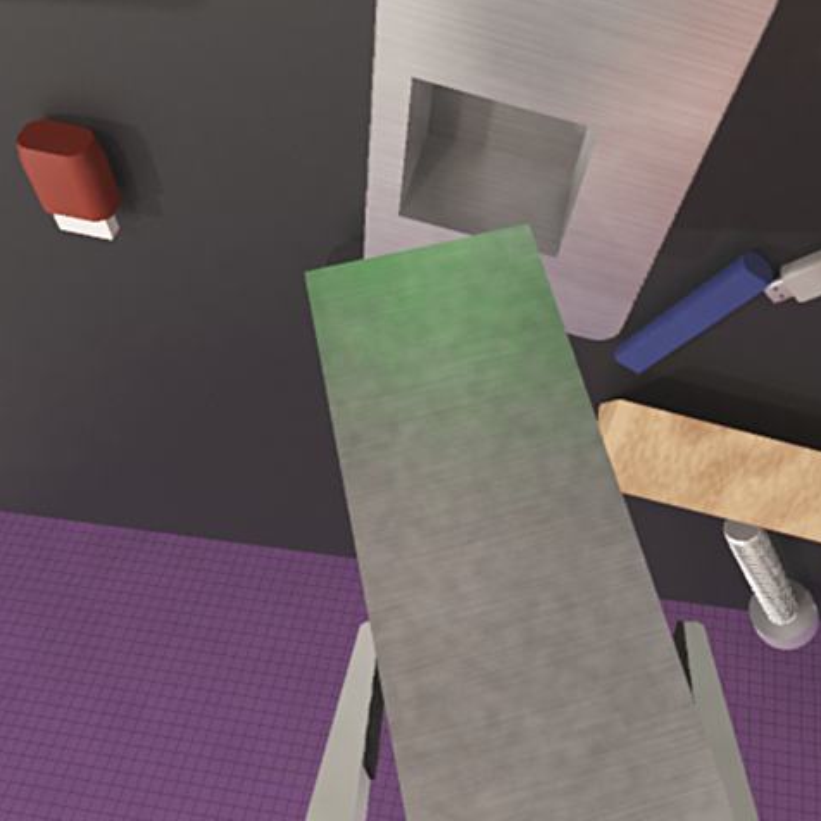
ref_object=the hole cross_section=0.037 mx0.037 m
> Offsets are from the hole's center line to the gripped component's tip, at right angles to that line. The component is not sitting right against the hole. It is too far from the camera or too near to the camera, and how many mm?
Too near to the camera, by 2.3 mm.

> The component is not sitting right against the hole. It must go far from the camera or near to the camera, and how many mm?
Far from the camera, by 2.3 mm.

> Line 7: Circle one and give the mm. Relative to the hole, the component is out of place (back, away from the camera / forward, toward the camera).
Forward, toward the camera, 2.3 mm

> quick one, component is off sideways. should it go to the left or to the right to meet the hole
to the right

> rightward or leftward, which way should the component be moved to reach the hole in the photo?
rightward

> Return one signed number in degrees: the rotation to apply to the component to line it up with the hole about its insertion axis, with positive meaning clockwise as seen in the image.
12

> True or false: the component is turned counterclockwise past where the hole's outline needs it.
True

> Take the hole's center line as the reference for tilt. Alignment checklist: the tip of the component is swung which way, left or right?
left

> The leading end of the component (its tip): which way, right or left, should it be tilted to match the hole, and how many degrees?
Right, 25°
